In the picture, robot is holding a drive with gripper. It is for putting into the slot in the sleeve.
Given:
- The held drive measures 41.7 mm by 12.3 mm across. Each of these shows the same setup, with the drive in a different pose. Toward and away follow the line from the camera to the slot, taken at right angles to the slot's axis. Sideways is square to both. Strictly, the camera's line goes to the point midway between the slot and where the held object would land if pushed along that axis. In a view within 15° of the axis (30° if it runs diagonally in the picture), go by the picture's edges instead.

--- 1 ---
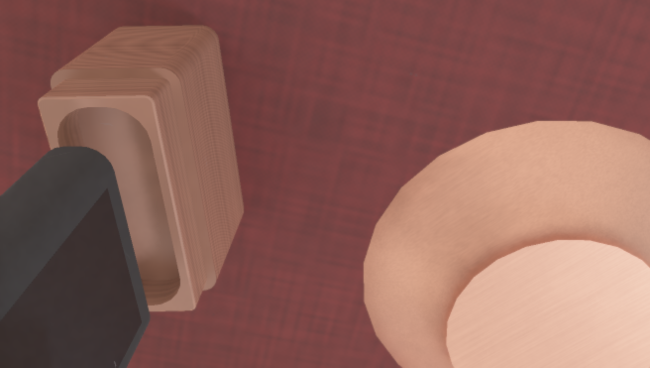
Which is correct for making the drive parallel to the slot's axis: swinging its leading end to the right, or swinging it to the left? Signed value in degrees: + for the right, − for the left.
0
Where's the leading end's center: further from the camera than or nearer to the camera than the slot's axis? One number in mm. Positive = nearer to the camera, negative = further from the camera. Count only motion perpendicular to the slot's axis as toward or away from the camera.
0
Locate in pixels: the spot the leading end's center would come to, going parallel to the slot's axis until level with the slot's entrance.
(122, 214)

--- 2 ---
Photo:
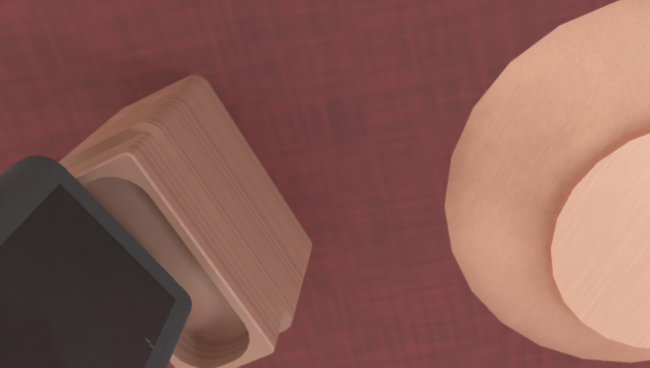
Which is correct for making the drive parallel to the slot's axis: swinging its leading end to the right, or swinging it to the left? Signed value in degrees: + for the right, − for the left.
3
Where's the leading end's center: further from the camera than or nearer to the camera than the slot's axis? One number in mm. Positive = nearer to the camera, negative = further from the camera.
2
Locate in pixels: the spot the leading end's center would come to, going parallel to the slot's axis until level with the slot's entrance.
(109, 239)

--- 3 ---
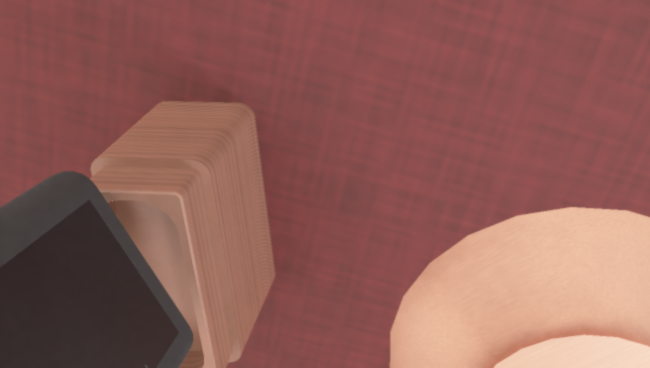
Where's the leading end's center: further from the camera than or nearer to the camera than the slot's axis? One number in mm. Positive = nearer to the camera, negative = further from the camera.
10
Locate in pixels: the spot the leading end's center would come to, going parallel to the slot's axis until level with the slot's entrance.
(137, 246)

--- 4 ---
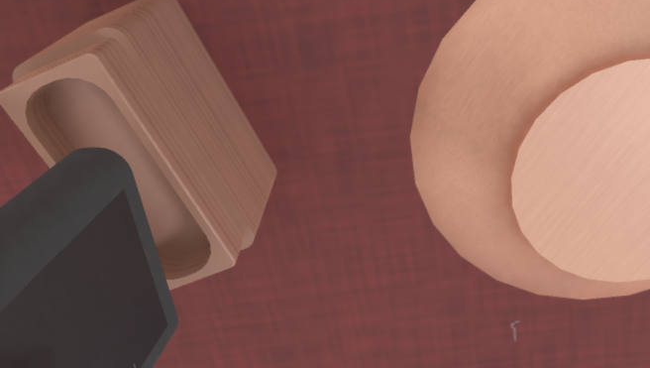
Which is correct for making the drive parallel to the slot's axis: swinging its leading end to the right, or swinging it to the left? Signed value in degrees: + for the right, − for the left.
-6
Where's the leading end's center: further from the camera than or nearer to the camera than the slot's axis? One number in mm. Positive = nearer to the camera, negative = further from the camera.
-4
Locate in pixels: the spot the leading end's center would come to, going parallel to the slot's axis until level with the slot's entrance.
(145, 218)

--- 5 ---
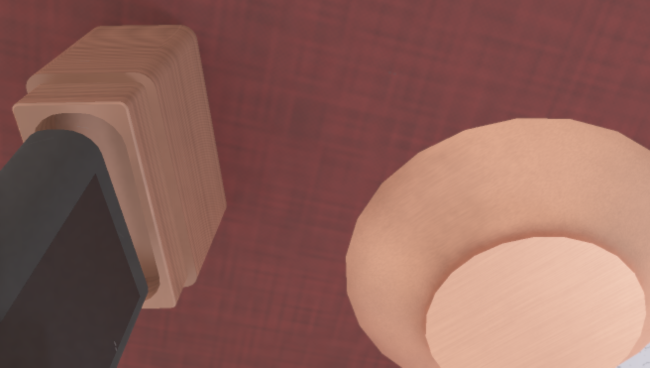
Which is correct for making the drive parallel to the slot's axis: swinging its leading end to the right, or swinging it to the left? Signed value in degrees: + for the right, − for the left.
4
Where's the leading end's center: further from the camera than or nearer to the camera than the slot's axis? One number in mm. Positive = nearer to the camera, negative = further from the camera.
9
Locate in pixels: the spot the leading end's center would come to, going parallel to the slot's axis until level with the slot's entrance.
(119, 186)

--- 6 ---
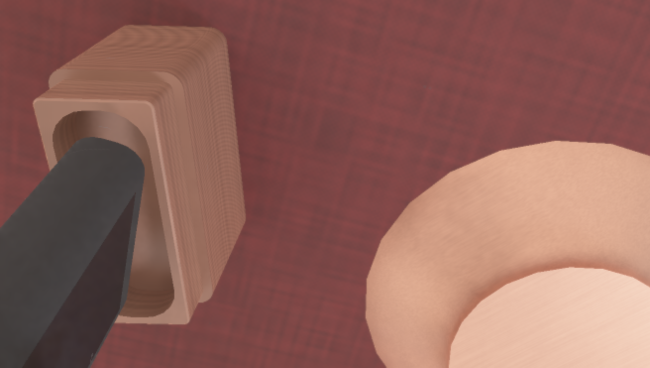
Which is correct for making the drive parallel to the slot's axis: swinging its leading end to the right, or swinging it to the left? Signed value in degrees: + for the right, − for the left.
4
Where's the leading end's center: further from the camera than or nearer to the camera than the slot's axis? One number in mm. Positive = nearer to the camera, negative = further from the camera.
2
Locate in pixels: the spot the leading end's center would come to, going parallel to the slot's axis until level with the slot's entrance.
(114, 213)

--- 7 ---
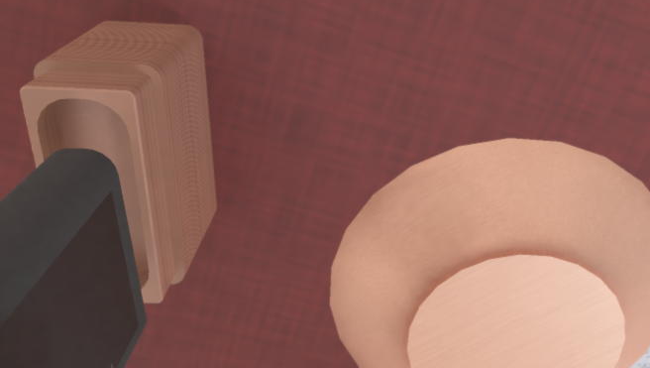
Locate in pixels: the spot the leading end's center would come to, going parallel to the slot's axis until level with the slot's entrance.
(128, 208)

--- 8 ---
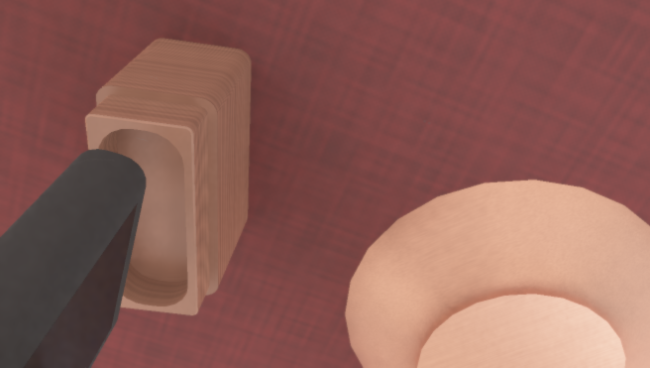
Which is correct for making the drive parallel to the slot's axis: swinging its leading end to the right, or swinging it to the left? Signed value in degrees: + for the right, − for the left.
1
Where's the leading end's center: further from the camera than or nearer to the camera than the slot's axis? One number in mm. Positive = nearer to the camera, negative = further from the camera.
6
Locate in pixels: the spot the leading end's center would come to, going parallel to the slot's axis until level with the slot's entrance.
(136, 193)
